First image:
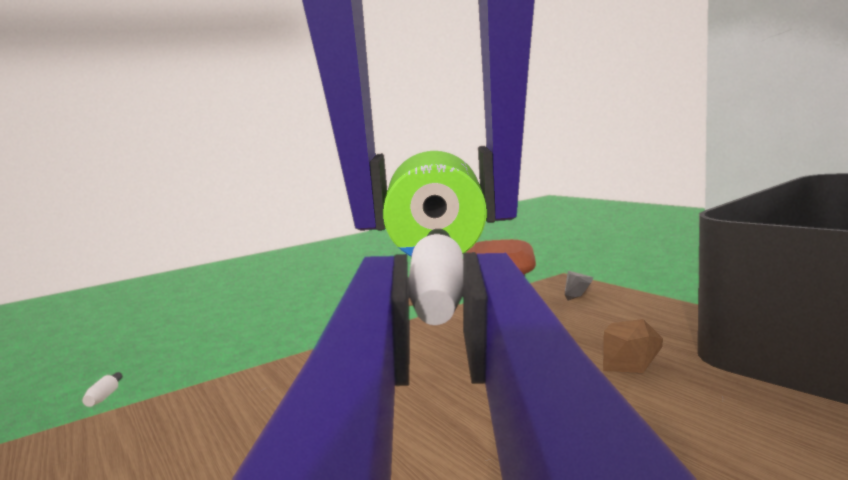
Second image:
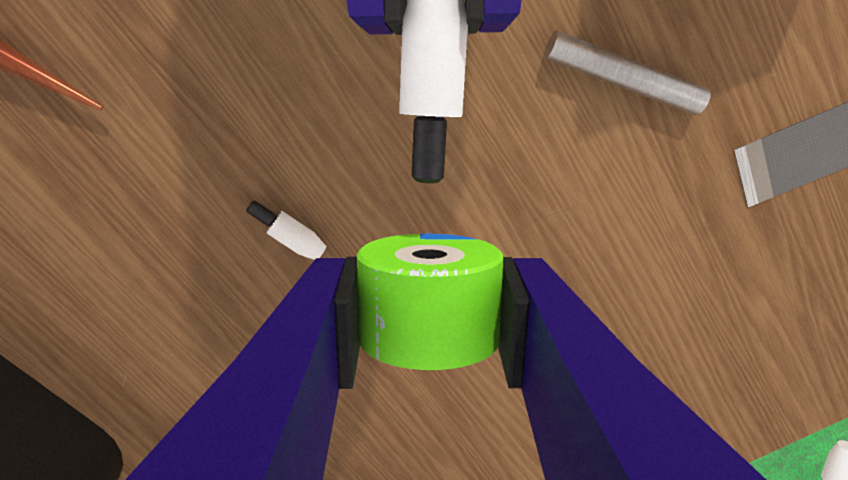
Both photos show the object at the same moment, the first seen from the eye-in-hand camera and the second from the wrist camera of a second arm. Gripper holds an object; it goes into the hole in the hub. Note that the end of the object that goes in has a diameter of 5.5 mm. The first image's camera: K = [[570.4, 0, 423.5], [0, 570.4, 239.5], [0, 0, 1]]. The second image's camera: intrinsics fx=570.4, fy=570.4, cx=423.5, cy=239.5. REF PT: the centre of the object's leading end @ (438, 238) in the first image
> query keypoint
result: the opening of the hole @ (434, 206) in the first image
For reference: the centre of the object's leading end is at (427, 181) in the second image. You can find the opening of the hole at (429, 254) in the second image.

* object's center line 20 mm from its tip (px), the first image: (436, 276)
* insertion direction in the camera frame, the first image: [0.00, -0.35, 0.94]
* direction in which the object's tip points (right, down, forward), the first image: [0.04, -0.36, 0.93]
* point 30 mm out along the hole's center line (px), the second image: (431, 66)
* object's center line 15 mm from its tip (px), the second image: (431, 89)
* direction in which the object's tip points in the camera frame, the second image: [-0.05, 0.97, 0.25]
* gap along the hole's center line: 0.012 m
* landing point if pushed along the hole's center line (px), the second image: (426, 247)
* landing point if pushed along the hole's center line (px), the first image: (437, 221)
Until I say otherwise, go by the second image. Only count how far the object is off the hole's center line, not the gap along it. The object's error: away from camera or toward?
Away from the camera.
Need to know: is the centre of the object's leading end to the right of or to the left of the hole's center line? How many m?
0.000 m
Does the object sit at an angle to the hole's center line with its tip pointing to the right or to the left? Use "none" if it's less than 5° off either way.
none
